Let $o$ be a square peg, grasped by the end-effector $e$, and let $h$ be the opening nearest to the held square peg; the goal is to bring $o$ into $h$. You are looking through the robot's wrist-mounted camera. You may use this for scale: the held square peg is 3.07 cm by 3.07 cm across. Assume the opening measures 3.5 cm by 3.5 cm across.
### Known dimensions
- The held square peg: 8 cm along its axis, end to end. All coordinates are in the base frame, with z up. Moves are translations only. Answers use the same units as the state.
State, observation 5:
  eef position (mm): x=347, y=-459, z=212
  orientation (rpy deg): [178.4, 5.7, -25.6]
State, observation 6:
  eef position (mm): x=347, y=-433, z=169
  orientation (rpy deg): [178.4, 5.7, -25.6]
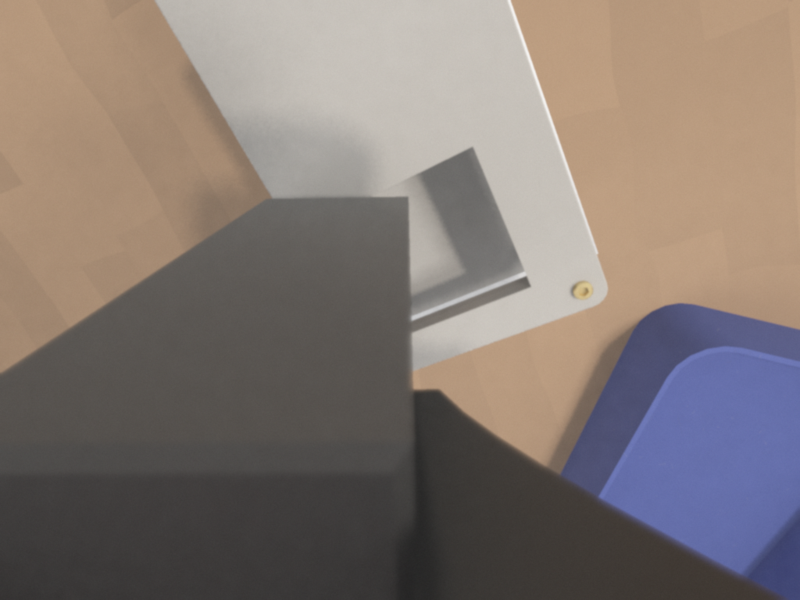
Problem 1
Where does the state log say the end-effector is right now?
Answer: x=347, y=-433, z=169
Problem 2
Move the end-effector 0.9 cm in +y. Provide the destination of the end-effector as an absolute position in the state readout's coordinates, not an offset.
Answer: x=347, y=-424, z=169
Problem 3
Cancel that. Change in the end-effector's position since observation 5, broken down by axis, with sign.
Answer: x=0, y=26, z=-43
